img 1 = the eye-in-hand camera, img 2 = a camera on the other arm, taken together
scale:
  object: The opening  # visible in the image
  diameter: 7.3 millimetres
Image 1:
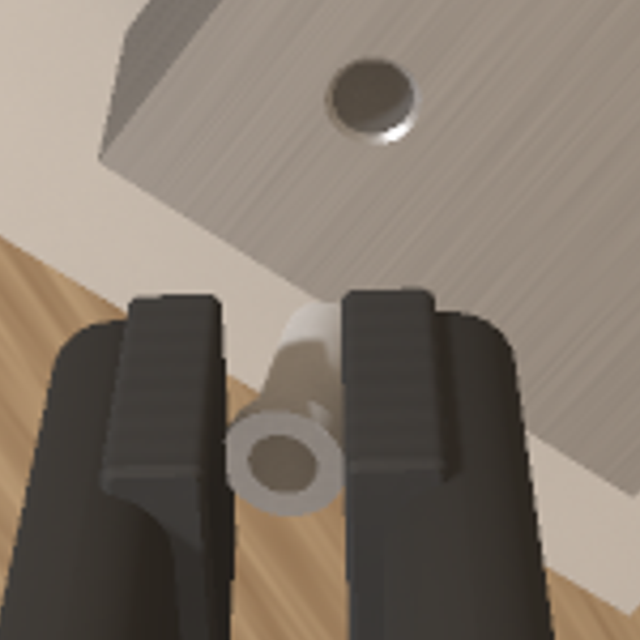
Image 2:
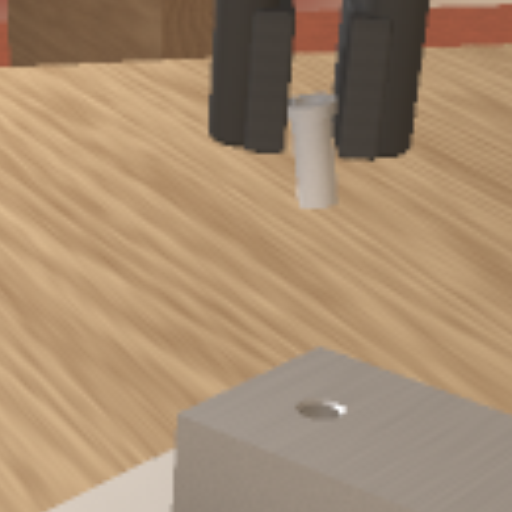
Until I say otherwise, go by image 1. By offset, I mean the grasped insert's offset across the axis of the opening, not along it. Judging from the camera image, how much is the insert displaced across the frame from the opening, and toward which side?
4.1 mm toward the left
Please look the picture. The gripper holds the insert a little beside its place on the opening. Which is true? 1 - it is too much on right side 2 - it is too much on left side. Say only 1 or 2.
2
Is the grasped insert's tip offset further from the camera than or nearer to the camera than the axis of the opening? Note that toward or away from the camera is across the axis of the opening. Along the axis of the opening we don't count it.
further
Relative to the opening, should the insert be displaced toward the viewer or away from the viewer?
Toward the viewer
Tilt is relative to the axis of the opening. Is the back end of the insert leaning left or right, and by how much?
Left, 10.4°
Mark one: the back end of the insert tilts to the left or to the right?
left
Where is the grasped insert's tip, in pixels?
(326, 338)
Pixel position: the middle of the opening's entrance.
(373, 101)
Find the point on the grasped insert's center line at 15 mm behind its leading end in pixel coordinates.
(286, 454)
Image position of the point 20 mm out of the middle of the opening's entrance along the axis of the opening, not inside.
(377, 208)
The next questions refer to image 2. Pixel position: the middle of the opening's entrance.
(320, 409)
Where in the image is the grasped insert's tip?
(318, 203)
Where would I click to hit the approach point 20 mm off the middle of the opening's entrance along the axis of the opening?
(332, 300)
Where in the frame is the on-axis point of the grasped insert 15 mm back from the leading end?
(310, 108)
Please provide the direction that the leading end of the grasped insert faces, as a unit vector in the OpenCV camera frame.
[0.11, 0.84, 0.54]
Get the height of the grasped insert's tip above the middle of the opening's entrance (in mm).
36.8 mm
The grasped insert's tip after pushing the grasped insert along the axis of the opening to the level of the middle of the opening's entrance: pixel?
(297, 411)
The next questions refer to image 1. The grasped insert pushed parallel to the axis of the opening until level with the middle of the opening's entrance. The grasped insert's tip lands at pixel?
(327, 118)
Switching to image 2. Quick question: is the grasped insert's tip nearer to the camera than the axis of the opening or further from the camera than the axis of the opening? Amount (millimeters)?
nearer, 2.0 mm
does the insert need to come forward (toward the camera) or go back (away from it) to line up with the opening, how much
back, 2.0 mm
